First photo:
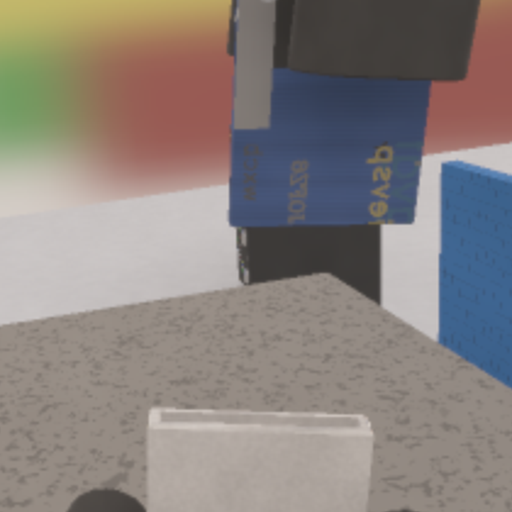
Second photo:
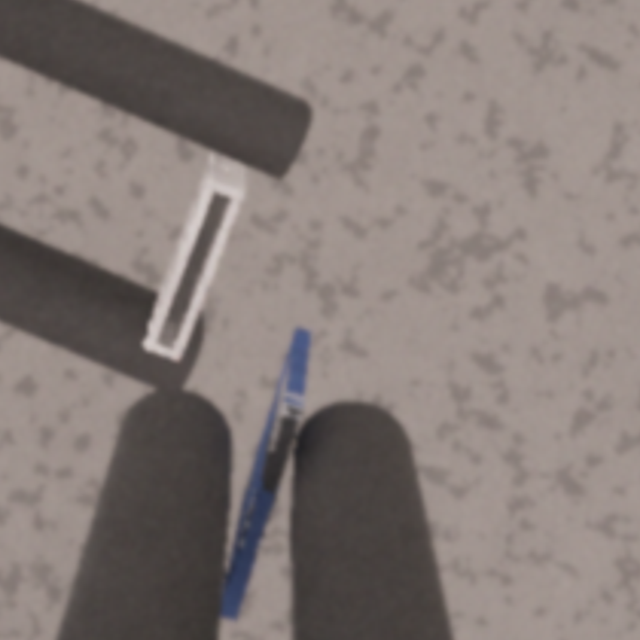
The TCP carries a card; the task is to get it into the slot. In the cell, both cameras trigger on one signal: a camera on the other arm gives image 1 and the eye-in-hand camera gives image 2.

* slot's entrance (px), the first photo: [258, 419]
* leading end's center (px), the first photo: [320, 223]
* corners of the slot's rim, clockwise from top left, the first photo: [159, 411], [358, 417], [362, 428], [158, 421]
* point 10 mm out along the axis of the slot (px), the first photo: [262, 344]
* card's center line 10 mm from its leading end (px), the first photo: [326, 148]
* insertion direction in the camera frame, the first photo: [0.01, 0.94, 0.35]
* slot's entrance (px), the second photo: [193, 272]
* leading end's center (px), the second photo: [276, 413]
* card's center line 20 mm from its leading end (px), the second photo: [266, 474]
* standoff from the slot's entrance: 21.5 mm
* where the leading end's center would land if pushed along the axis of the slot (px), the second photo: [274, 358]
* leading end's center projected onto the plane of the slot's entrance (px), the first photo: [309, 373]

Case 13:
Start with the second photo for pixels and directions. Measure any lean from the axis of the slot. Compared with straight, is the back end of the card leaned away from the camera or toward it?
Toward the camera

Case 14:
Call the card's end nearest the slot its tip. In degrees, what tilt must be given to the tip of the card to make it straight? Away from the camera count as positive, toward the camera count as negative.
-2°

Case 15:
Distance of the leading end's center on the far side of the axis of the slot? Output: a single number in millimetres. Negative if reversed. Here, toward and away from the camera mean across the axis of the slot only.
+12.1

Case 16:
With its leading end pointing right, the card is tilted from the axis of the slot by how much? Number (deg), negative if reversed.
+4

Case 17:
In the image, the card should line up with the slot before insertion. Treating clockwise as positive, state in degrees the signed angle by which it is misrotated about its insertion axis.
-5°

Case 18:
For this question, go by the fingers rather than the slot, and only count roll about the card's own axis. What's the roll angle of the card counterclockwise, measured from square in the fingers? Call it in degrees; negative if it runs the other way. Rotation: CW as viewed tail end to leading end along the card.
-14

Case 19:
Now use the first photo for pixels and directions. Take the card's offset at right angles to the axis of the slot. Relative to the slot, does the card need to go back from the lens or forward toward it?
Forward toward the lens, 16.4 mm.

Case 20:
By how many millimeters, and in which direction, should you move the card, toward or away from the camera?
16.4 mm toward the camera

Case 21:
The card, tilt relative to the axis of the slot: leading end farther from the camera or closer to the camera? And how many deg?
5° farther

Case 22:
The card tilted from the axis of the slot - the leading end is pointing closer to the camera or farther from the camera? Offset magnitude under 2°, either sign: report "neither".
farther
